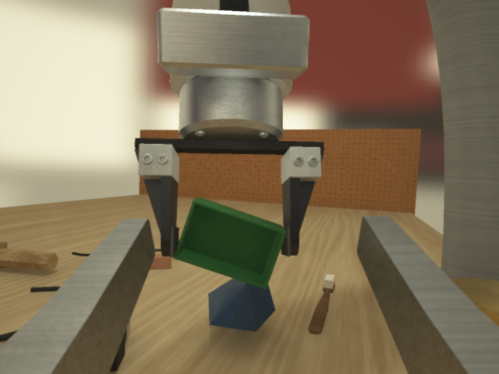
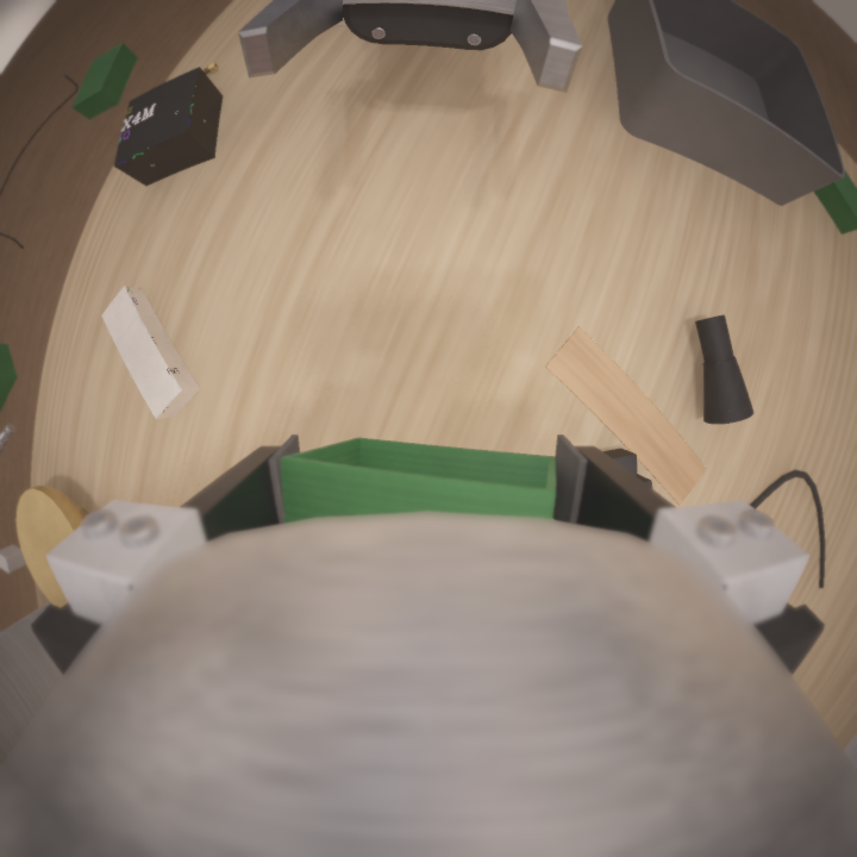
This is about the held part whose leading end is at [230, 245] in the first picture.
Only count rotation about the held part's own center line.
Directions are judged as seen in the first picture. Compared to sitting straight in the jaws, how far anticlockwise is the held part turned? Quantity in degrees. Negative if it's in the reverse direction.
-19
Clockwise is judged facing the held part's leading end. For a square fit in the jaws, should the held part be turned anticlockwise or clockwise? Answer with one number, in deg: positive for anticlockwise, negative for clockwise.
19
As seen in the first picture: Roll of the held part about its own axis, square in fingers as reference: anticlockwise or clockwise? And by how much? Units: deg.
clockwise, 19°
